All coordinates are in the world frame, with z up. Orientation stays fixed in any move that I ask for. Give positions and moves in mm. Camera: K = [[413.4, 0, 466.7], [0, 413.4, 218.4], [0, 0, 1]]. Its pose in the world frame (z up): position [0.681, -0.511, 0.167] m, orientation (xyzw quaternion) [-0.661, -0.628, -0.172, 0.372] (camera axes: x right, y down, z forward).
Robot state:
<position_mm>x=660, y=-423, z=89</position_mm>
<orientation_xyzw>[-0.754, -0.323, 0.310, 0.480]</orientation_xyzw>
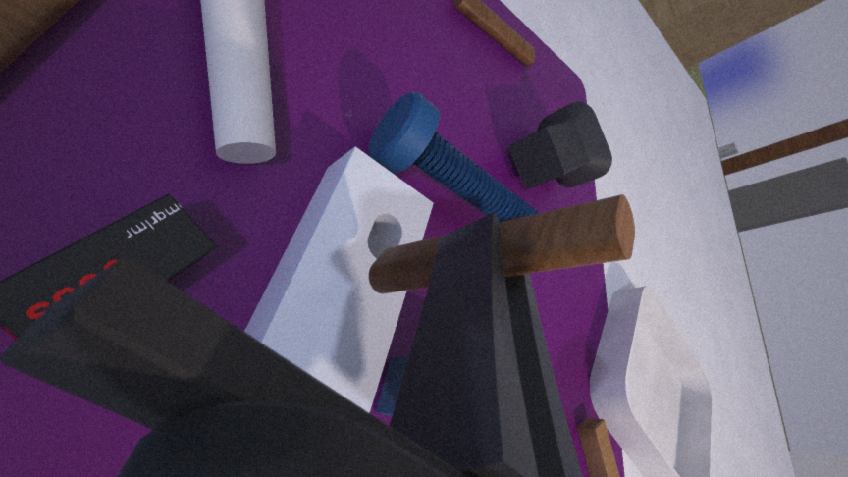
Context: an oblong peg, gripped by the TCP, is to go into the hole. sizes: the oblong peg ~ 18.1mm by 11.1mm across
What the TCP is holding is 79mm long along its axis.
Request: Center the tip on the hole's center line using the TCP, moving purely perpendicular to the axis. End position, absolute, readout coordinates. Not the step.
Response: x=643, y=-409, z=89
